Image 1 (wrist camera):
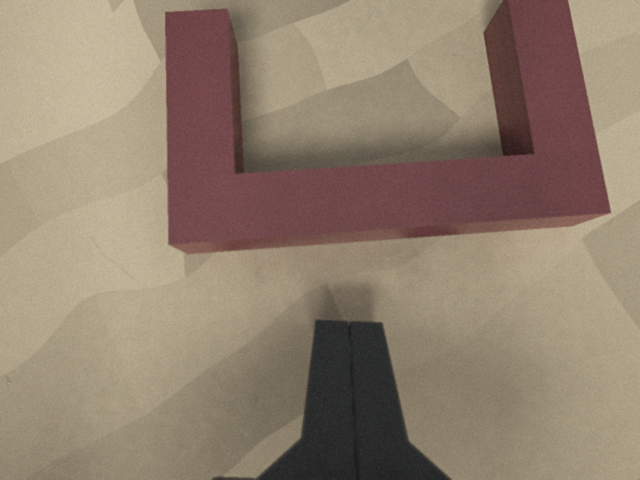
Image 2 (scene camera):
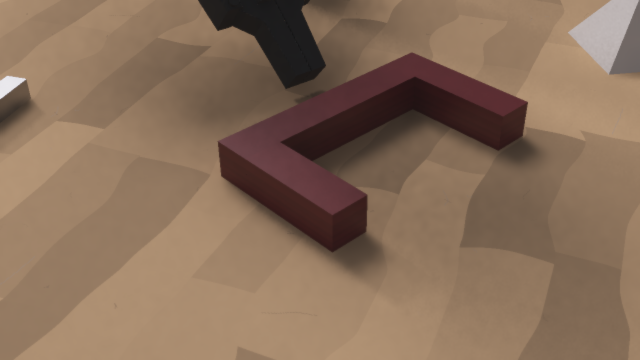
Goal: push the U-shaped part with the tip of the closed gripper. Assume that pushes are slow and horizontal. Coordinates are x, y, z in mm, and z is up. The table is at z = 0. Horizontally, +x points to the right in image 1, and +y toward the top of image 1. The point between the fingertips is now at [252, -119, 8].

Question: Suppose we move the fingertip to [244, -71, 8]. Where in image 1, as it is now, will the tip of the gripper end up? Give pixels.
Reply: [313, 149]

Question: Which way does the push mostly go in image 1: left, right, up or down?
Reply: up

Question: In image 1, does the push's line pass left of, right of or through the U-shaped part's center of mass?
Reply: Left of it

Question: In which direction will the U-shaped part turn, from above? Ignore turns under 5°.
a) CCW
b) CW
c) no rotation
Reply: b

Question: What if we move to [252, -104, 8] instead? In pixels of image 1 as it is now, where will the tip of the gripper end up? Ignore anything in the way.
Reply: [346, 275]
